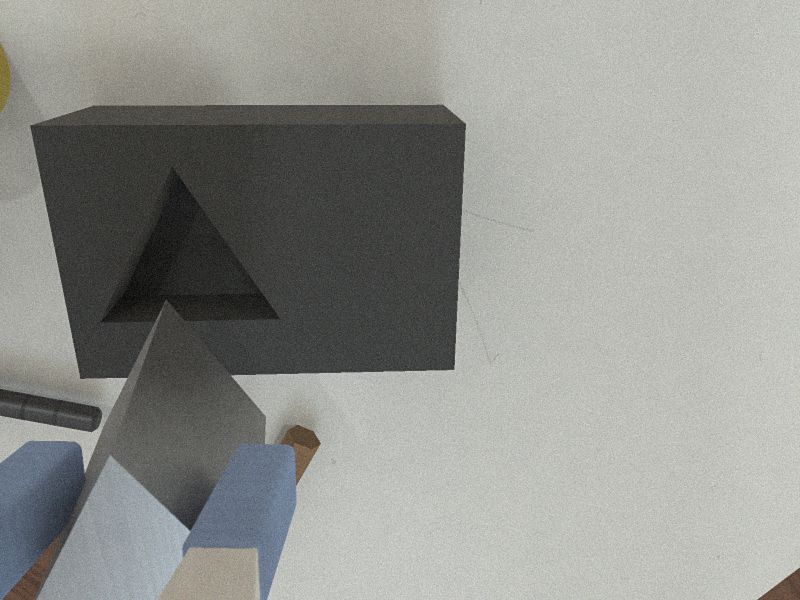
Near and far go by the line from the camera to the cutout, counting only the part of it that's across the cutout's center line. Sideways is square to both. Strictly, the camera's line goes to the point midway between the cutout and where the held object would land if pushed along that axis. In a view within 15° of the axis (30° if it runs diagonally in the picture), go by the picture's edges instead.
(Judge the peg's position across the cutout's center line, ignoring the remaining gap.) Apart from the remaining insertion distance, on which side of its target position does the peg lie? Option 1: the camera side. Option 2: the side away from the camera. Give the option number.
2

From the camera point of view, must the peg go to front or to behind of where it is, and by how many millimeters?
To front, 12 mm

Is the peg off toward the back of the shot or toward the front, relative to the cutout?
Toward the back

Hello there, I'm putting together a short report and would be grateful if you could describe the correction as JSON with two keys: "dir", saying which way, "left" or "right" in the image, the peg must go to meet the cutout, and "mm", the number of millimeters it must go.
{"dir": "left", "mm": 9}

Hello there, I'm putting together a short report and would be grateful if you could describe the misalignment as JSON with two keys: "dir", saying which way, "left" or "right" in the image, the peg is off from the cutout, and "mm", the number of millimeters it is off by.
{"dir": "right", "mm": 9}

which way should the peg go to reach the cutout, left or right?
left

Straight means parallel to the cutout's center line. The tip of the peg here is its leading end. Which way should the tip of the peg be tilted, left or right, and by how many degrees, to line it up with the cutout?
Right, 6.2 degrees
